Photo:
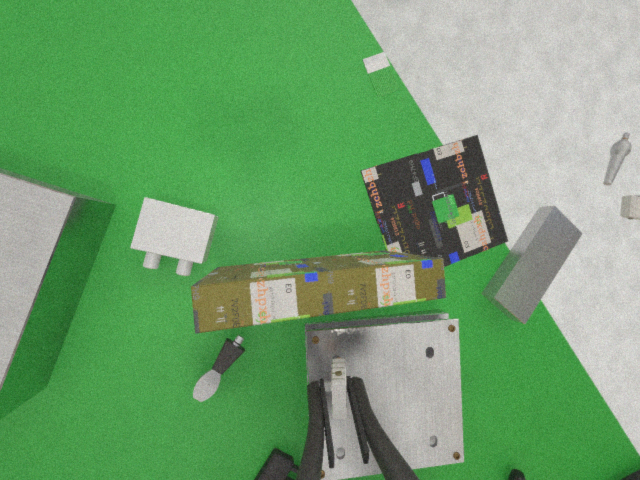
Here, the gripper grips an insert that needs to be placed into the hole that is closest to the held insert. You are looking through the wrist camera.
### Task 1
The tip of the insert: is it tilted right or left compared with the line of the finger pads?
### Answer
Right
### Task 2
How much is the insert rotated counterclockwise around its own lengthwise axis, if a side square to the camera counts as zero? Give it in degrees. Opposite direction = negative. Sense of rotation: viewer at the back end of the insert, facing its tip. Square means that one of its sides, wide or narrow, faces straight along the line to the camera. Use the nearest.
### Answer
+2
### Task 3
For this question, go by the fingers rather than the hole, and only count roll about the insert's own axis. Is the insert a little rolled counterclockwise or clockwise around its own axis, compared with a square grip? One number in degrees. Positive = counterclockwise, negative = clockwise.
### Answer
0
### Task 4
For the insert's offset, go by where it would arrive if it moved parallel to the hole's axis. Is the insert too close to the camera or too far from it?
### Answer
Too close
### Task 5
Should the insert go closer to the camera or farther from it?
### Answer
Farther
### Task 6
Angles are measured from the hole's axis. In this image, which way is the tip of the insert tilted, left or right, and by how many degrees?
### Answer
Right, 10 degrees
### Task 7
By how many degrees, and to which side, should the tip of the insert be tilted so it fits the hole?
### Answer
10° to the left
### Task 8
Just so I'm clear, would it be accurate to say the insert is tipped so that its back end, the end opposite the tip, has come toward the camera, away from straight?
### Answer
No
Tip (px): [339, 362]
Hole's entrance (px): [336, 361]
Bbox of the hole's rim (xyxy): [332, 355, 341, 367]
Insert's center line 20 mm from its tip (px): [339, 383]
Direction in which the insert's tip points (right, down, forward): [0.04, -0.10, 0.99]
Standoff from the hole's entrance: 10.8 mm
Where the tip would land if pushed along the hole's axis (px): [336, 354]
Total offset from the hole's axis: 4.2 mm
